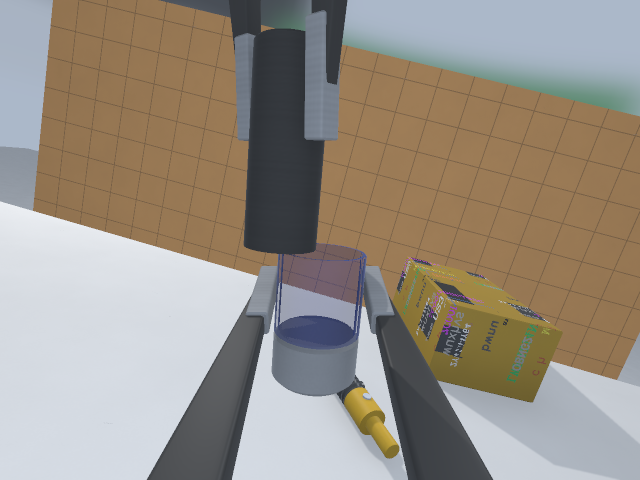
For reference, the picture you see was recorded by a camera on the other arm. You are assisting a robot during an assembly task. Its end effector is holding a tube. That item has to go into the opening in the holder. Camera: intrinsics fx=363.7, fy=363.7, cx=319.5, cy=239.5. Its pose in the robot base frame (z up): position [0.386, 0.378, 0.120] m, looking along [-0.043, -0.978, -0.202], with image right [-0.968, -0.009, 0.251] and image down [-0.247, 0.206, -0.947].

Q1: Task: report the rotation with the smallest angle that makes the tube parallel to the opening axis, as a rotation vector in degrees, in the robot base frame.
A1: [0, 0, 0]

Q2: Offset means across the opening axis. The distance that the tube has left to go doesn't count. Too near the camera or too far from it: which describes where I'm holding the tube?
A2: Too near the camera.

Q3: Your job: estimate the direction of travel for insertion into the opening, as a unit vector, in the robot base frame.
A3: [-0.18, 0.04, -0.98]

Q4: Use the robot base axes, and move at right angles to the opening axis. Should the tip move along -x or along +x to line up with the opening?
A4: -x

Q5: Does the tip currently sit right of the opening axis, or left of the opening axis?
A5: Left

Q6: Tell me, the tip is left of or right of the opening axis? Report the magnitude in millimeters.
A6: Left, 13 mm

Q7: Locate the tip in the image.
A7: [280, 246]

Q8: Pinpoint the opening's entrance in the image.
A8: [322, 251]

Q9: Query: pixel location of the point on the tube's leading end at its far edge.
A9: [282, 240]

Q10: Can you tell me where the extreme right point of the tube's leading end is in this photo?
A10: [315, 249]

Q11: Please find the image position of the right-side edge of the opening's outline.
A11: [362, 253]

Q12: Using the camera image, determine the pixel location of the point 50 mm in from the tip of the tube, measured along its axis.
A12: [291, 72]

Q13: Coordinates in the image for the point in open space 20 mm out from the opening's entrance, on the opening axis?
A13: [327, 189]

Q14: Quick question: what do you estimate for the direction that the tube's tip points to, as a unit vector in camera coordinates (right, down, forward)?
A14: [-0.08, 0.98, 0.16]

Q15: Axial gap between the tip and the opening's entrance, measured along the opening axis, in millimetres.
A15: 2 mm

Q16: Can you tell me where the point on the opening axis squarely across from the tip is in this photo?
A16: [323, 244]

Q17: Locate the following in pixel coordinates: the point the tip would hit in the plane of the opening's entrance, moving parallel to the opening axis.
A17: [279, 253]
